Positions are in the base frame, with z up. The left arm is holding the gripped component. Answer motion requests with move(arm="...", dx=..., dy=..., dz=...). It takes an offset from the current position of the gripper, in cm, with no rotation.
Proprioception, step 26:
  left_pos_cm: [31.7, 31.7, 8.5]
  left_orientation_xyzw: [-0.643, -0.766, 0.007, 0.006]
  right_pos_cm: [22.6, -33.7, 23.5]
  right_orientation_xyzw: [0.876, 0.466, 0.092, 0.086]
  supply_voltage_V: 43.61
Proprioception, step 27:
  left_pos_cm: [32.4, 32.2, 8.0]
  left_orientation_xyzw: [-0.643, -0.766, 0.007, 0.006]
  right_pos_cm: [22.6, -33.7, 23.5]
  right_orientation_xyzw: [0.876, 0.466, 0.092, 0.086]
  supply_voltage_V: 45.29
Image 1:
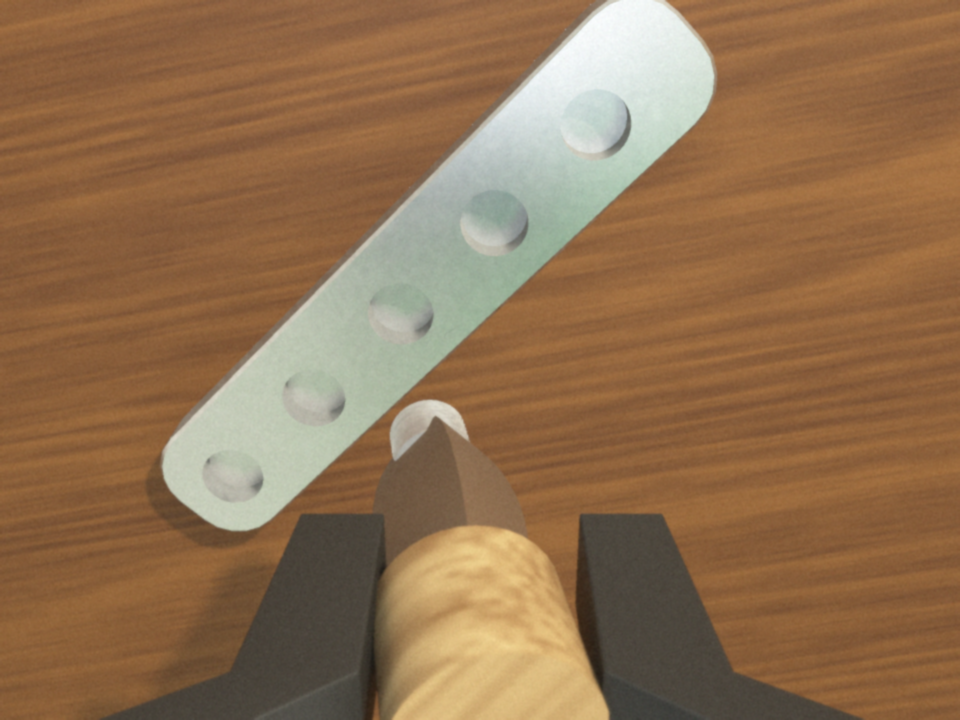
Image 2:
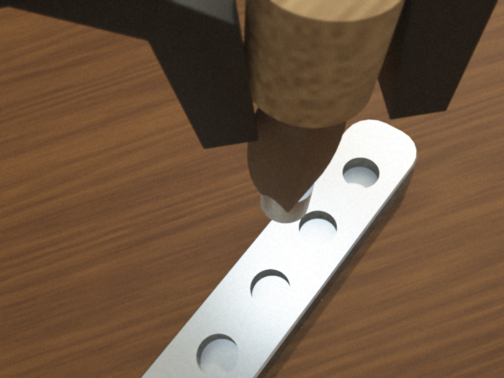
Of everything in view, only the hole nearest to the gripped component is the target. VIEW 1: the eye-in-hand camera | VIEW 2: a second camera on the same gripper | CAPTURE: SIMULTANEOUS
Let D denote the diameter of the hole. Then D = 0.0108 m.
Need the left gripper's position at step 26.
[31.7, 31.7, 8.5]
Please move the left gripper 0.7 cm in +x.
move(arm="left", dx=0.7, dy=0.0, dz=0.0)
